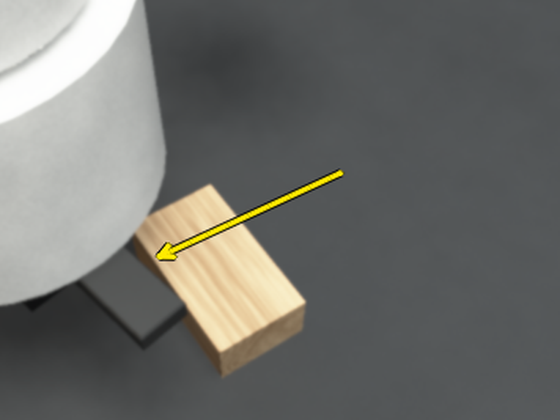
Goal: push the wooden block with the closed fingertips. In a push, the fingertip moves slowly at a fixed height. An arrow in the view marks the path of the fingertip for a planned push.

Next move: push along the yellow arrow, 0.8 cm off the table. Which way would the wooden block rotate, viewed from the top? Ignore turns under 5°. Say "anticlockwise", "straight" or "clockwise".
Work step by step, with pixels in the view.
The push goes from (340, 173) to (159, 256).
In the view, it goes mostly left.
The center of mass is at (216, 278).
The push's line passes above the center of mass.
Pushing left, above the center of mass, turns it counterclockwise.
Answer: anticlockwise
